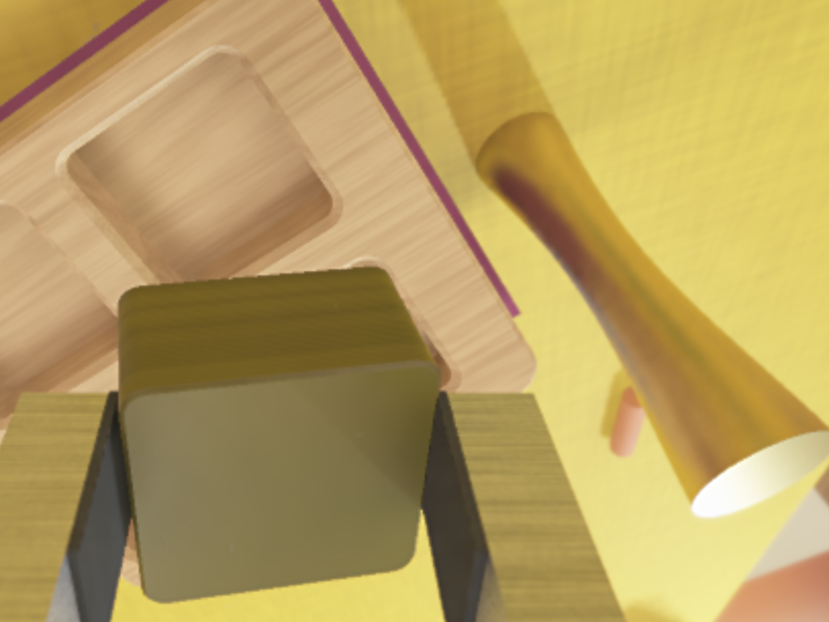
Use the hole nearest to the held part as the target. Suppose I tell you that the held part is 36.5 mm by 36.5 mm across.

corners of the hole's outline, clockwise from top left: [56, 166], [227, 46], [341, 212], [181, 312]
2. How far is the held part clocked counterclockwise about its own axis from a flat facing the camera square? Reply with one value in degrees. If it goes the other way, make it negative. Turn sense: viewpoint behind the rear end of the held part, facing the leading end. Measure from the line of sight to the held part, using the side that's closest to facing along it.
-10
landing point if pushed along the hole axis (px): [244, 240]
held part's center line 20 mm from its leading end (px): [282, 486]
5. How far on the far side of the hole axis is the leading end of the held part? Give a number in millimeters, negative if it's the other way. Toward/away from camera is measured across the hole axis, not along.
+10.7
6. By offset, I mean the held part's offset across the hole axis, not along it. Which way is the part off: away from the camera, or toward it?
away
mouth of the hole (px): [202, 189]
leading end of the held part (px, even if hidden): [257, 382]
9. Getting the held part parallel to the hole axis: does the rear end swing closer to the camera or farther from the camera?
closer
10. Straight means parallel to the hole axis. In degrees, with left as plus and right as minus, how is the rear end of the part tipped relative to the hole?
-5°
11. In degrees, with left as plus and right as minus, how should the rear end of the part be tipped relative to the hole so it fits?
+5°
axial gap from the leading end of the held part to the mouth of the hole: 46.3 mm
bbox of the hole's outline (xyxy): [56, 46, 341, 312]
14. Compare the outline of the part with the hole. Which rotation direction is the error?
Clockwise
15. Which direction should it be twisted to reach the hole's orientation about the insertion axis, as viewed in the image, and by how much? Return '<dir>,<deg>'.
counterclockwise,33
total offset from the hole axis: 13.0 mm
